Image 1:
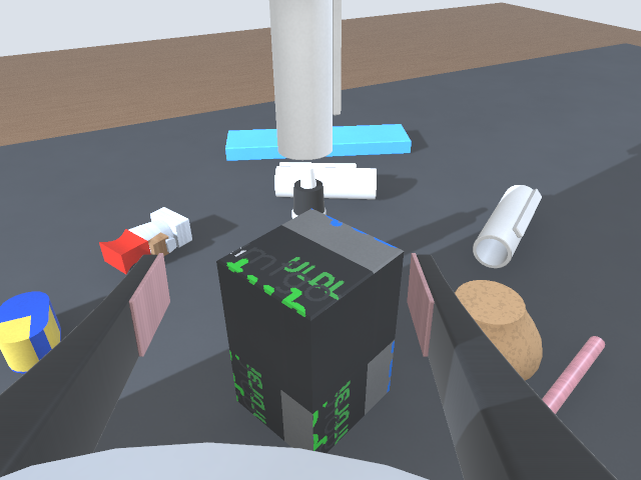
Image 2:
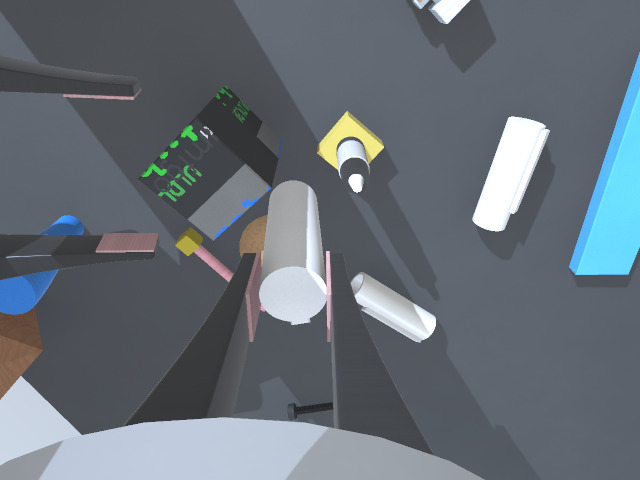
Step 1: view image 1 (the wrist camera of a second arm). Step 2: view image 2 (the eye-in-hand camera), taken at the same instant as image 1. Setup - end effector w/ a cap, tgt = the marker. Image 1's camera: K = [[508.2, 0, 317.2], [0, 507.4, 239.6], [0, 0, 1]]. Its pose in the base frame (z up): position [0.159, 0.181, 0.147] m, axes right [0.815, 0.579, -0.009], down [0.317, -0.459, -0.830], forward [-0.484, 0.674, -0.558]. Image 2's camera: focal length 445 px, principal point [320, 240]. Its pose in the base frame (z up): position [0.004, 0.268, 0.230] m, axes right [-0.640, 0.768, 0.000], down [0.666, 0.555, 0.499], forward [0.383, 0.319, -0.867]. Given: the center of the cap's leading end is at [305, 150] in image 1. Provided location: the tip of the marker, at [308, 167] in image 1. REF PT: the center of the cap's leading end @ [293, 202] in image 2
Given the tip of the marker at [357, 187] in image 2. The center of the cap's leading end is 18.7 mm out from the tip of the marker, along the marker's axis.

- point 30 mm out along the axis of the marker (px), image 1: [306, 91]
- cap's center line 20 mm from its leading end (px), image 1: [303, 89]
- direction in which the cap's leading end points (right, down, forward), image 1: [0.02, 0.86, 0.51]
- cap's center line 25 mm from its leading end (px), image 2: [293, 234]
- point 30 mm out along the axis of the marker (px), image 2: [363, 221]
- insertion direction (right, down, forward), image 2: [0.00, -0.50, 0.87]
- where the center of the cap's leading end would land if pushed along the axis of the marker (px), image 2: [295, 183]
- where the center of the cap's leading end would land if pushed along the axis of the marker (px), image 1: [306, 199]
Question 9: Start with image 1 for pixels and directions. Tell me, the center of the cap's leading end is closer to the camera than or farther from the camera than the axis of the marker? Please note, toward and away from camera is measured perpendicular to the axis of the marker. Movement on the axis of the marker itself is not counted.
closer
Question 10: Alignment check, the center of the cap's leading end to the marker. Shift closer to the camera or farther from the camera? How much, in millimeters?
25.7 mm farther
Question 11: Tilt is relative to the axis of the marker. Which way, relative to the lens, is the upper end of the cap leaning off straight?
Away from the lens
